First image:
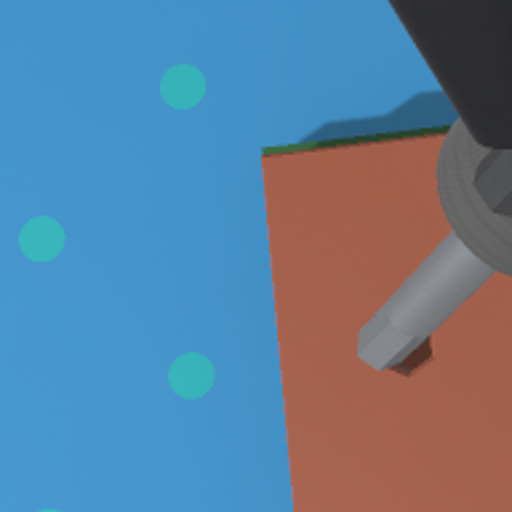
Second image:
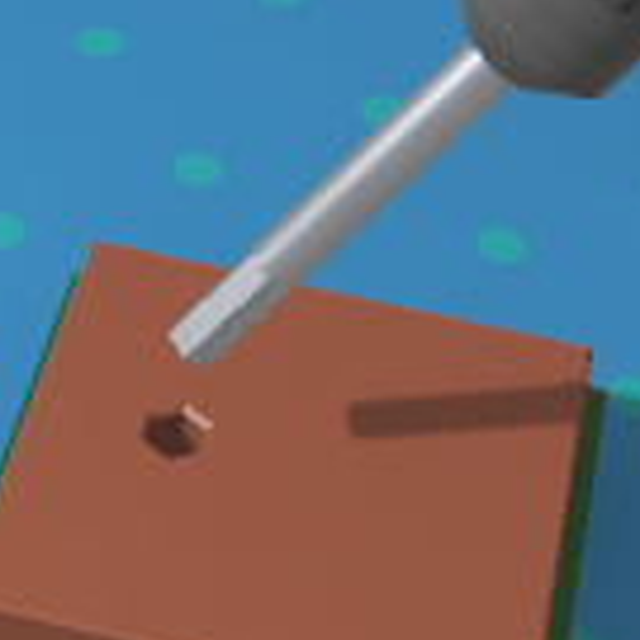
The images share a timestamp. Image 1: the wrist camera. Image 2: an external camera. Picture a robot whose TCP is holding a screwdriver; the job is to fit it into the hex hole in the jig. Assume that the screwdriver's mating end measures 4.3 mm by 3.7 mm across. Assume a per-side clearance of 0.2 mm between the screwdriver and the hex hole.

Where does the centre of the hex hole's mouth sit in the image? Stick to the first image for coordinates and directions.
x=406, y=345

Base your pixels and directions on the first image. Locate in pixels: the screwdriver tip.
x=379, y=347

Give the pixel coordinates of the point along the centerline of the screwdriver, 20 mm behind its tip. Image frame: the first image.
x=454, y=271

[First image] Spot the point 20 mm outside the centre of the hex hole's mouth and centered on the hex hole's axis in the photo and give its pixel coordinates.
x=338, y=332

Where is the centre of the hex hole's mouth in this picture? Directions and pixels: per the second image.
x=176, y=431

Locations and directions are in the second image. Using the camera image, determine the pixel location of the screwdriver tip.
x=189, y=346

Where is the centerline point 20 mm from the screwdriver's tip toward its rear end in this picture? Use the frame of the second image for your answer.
x=366, y=179

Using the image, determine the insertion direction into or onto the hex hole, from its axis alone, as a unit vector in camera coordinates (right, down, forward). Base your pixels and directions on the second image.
[-0.05, 0.77, 0.64]

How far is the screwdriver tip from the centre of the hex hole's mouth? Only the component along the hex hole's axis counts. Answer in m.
0.0103 m

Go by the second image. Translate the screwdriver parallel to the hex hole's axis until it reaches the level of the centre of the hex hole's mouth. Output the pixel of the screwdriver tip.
x=179, y=440

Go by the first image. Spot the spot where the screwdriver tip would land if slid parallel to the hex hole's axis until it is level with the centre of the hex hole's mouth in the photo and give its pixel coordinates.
x=411, y=353

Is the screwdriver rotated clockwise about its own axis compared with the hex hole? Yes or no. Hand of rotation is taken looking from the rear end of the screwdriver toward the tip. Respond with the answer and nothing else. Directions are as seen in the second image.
Yes

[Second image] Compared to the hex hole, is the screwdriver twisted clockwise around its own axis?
Yes

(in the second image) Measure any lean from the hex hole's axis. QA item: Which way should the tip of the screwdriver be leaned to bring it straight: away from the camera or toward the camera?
The tip should be leaned 7° away from the camera.

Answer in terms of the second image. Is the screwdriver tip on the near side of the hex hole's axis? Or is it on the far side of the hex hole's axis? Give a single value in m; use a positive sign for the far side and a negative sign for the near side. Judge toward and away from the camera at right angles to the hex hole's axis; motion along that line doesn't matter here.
-0.0009

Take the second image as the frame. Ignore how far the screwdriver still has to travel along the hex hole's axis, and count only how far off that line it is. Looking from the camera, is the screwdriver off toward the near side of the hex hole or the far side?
Near side

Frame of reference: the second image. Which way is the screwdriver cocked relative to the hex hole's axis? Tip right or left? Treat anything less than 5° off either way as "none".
Left

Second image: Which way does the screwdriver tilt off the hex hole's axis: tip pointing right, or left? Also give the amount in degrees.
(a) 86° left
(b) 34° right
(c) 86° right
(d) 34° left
d

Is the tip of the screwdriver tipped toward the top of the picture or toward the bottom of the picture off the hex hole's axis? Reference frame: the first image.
Down
